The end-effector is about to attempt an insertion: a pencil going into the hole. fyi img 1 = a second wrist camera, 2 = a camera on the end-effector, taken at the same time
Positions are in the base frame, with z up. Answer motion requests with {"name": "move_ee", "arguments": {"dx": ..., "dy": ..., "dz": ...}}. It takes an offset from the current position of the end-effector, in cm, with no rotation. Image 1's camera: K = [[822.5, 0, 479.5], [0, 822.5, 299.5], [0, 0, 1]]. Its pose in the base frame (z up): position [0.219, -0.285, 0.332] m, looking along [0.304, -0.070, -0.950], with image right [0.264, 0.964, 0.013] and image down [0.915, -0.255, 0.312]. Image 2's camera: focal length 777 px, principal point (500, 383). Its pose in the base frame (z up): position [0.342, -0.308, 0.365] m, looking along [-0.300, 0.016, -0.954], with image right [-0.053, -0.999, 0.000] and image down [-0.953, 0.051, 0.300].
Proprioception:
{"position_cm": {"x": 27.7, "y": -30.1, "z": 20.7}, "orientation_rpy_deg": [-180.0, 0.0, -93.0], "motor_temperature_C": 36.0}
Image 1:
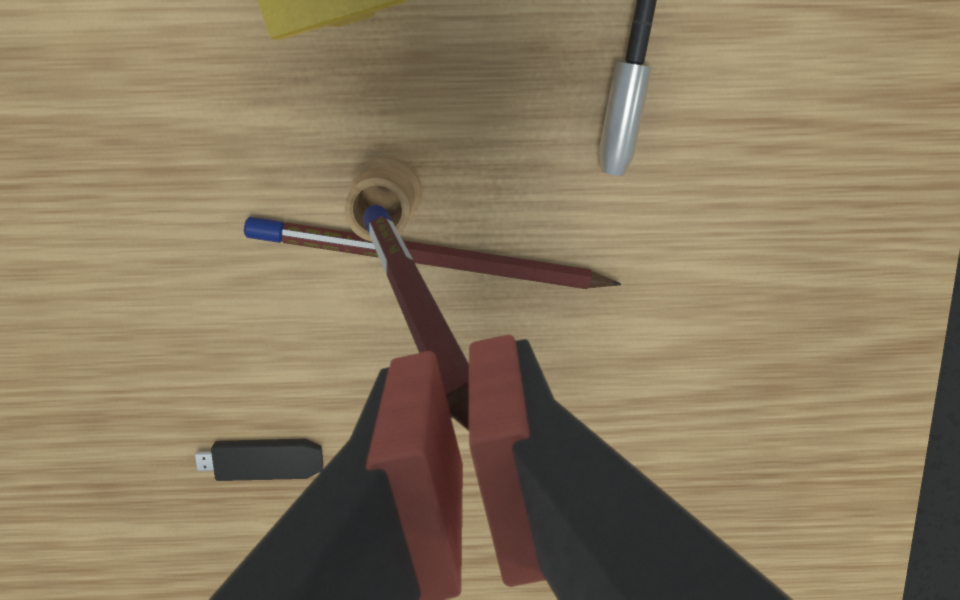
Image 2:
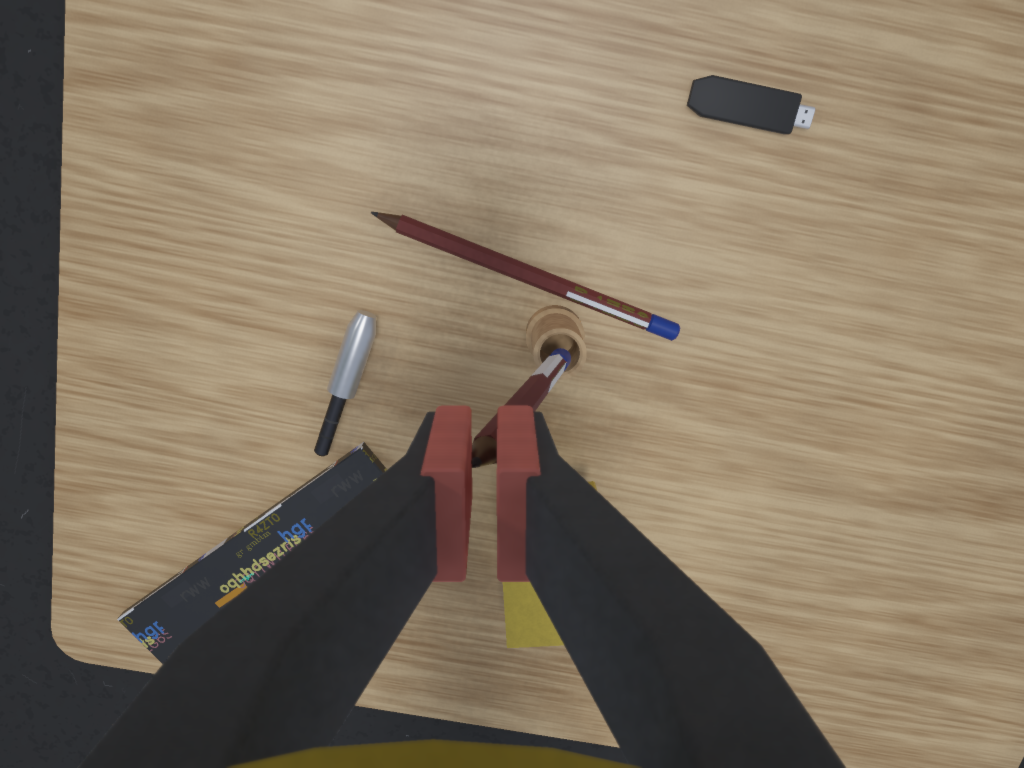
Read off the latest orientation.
[-180.0, 0.0, -93.0]
